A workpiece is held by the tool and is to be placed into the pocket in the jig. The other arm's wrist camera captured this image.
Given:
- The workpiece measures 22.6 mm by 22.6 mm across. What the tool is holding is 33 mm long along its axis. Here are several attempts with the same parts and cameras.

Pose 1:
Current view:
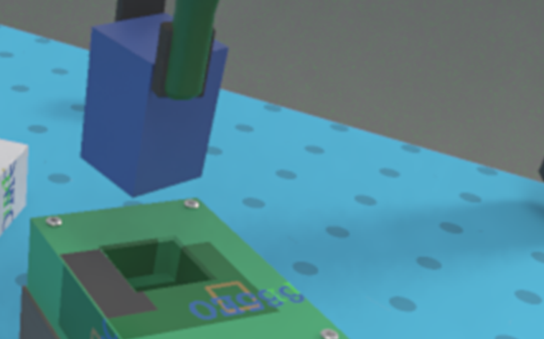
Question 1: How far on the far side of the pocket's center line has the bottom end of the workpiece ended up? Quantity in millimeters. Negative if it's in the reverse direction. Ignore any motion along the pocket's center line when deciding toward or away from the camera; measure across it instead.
-4.6
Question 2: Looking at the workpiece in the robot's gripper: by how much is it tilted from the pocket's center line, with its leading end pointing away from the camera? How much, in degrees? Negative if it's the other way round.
4
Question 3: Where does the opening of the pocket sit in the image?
(156, 262)
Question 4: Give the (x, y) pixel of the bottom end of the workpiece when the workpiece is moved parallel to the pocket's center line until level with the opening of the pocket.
(126, 266)

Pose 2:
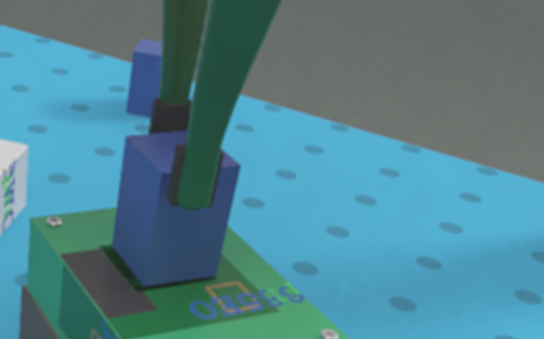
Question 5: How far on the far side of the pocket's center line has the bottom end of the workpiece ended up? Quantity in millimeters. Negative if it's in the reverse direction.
1.5
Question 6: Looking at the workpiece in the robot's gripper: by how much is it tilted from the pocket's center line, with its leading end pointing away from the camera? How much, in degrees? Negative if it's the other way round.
0
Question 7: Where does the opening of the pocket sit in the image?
(156, 262)
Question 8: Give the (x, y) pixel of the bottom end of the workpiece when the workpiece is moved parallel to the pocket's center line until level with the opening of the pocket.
(163, 260)

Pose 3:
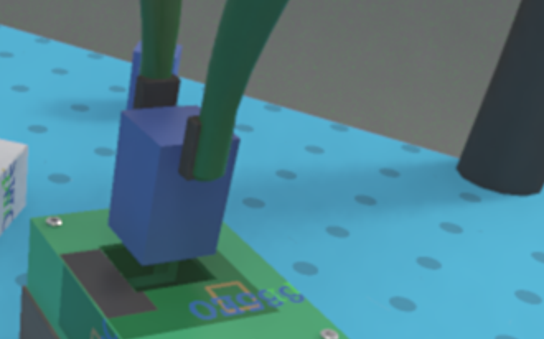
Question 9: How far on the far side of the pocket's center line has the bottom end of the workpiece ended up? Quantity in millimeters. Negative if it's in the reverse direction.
0.0
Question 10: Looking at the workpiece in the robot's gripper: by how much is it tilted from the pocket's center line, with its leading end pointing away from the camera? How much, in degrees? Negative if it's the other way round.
0
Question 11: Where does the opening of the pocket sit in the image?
(156, 262)
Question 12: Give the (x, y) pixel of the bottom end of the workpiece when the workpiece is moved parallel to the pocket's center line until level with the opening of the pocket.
(156, 262)

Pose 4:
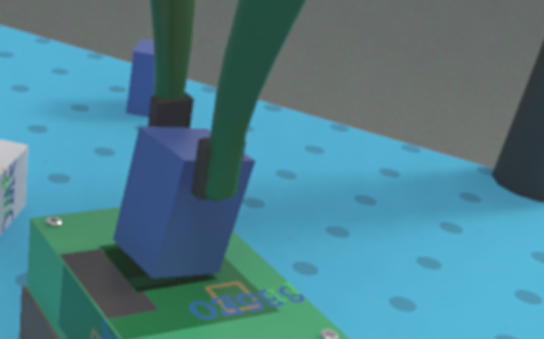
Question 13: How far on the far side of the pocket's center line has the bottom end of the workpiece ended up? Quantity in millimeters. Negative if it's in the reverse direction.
1.0
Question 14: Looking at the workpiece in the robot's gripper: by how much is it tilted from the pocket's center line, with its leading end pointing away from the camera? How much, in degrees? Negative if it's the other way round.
-5
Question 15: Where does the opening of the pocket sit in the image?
(156, 262)
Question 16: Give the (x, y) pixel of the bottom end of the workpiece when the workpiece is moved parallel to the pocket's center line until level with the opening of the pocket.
(164, 261)

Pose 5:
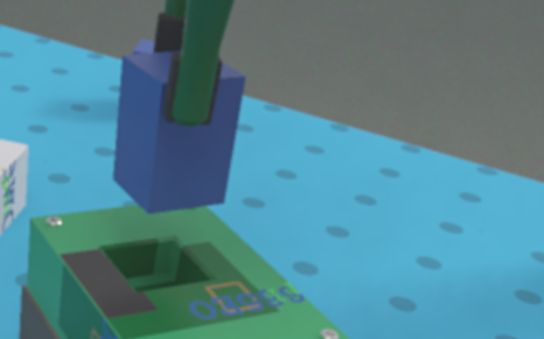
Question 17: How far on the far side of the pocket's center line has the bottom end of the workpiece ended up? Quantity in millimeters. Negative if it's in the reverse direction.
2.5
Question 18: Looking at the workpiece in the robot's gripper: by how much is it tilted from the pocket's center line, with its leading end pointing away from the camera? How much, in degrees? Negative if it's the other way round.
-1
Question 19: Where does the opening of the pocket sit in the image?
(156, 262)
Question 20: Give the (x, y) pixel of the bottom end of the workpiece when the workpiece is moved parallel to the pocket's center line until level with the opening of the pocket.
(156, 257)

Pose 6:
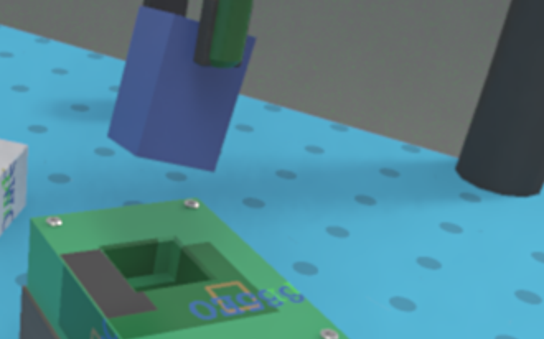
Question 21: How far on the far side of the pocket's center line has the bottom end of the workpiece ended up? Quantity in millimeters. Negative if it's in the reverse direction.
3.6
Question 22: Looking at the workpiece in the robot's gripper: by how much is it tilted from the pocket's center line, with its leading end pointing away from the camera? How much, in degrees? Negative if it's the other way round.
-15
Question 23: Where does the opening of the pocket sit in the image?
(156, 262)
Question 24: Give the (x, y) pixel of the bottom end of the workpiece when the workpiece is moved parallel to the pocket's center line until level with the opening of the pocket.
(143, 254)

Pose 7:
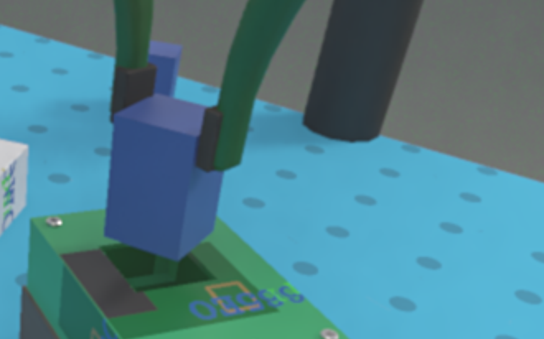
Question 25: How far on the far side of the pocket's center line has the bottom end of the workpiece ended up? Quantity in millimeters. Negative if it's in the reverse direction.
-2.0
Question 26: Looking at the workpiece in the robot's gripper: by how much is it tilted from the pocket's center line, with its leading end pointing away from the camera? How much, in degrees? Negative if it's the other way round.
-2
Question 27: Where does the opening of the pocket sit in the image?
(156, 262)
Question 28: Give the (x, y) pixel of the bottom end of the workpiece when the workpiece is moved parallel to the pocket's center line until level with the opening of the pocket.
(154, 265)

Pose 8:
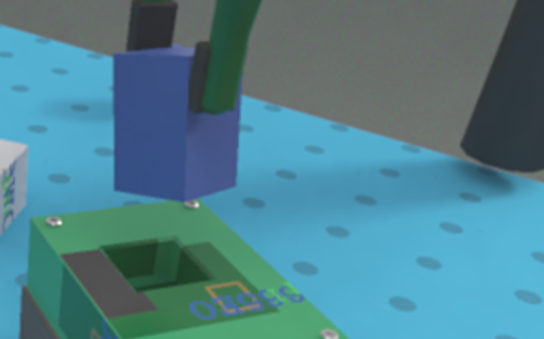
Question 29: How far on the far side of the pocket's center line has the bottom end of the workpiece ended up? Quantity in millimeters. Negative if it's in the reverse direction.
-5.4
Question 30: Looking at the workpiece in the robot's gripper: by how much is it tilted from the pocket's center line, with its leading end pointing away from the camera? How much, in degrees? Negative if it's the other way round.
-13
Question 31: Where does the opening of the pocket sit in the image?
(156, 262)
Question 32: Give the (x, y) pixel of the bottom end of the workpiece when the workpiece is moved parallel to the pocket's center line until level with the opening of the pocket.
(160, 272)
